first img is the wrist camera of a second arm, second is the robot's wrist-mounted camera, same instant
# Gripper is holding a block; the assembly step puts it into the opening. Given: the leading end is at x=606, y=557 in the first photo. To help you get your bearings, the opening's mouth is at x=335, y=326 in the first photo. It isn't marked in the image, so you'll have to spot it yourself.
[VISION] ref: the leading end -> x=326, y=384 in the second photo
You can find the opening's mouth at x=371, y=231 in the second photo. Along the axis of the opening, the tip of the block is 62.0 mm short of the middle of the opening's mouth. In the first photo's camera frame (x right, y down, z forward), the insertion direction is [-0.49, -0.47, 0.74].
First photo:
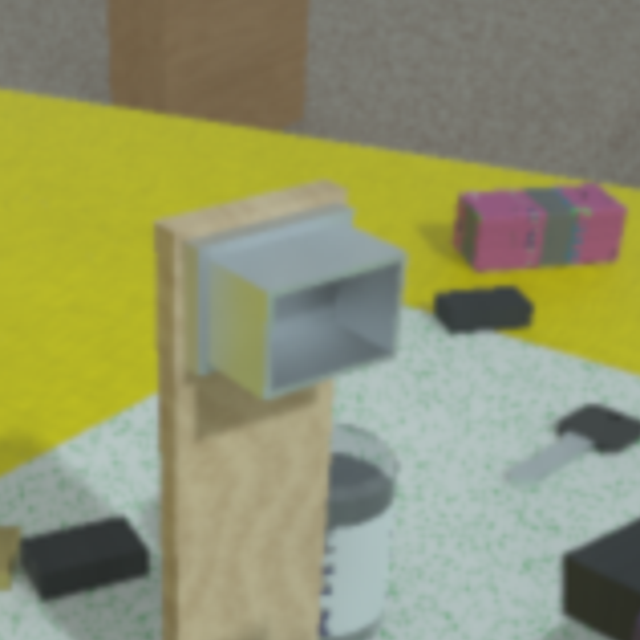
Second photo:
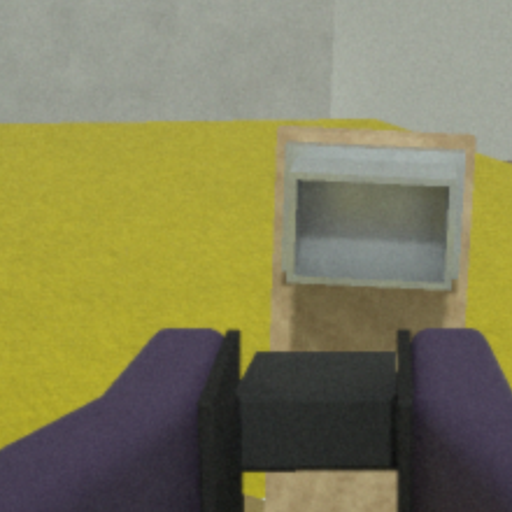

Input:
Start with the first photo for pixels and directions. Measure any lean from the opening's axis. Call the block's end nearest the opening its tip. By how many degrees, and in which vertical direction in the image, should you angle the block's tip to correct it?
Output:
6° up
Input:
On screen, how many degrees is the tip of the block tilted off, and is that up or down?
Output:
6°, down
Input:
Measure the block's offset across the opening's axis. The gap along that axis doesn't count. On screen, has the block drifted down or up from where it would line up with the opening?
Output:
Down
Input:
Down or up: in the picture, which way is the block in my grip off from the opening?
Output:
down
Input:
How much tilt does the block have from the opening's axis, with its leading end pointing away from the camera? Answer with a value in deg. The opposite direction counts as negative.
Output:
4
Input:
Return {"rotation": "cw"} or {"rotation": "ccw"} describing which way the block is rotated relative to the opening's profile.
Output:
{"rotation": "ccw"}
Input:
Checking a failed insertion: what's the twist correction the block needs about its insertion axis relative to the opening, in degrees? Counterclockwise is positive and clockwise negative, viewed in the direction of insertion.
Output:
-3°
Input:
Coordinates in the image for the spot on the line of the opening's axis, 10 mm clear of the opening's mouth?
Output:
x=375, y=349
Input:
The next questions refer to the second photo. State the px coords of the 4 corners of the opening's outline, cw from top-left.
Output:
x=297, y=179, x=449, y=186, x=444, y=282, x=293, y=275
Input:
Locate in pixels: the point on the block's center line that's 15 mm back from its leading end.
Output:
x=321, y=407
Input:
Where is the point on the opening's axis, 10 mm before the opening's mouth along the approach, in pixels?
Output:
x=370, y=244
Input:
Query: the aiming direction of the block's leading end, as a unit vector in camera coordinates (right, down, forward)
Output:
[-0.01, -0.08, 1.00]
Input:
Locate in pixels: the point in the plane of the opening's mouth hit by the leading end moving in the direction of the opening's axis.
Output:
x=342, y=272
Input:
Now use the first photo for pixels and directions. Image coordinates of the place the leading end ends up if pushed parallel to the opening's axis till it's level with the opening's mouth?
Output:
x=311, y=373
